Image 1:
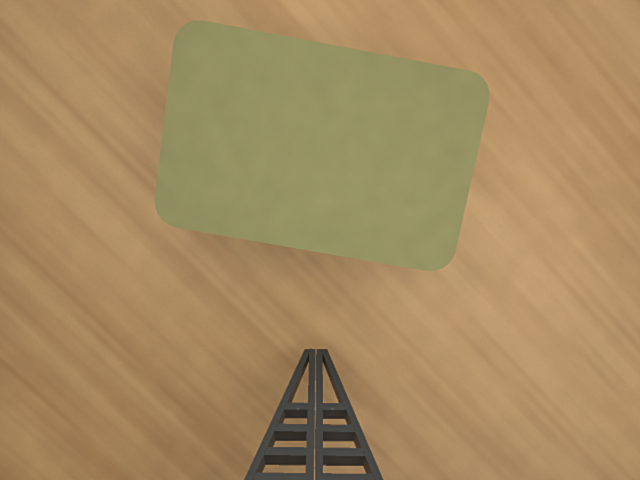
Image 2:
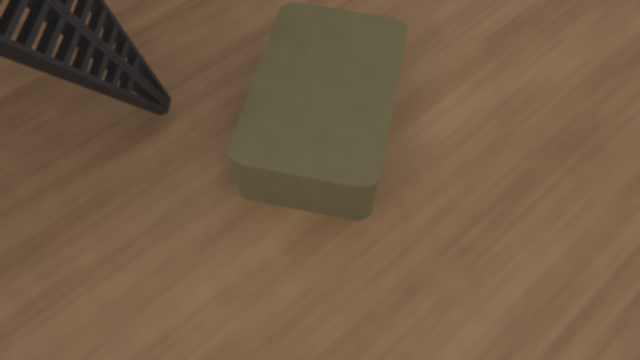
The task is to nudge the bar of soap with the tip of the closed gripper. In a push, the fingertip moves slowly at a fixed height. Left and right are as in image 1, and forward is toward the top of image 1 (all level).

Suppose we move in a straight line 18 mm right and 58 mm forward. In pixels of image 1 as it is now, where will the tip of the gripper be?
(375, 168)

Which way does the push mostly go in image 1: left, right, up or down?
up

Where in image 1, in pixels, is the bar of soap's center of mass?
(319, 154)

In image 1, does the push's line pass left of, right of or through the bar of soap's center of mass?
Right of it

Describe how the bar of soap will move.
It slides, and turns counterclockwise by about 25° (seen from above).
